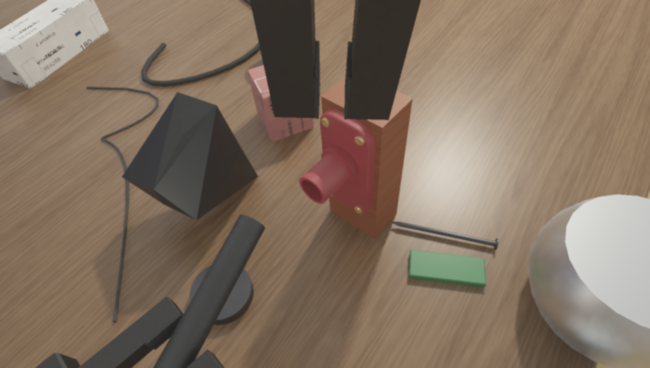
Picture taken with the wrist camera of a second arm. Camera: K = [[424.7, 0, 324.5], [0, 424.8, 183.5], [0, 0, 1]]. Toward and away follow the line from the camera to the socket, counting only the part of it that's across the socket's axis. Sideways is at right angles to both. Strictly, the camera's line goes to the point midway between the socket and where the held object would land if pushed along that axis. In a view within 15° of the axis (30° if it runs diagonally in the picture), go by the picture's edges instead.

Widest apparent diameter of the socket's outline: 27 px
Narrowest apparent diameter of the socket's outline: 11 px
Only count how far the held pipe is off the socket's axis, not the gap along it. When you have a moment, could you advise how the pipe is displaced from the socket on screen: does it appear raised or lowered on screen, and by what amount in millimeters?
Raised, 8.9 mm
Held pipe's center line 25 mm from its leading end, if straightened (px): (212, 258)
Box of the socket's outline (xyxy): [301, 180, 322, 201]
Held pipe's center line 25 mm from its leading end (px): (226, 269)
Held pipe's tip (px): (252, 221)
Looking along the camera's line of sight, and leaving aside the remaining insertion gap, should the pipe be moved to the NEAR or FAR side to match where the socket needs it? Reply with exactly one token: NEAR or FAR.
NEAR
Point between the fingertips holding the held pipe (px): (198, 334)
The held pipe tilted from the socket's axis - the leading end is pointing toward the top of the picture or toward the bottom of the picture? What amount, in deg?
18° up
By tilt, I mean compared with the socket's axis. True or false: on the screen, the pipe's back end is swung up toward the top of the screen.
False
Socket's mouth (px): (311, 190)
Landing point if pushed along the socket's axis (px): (298, 179)
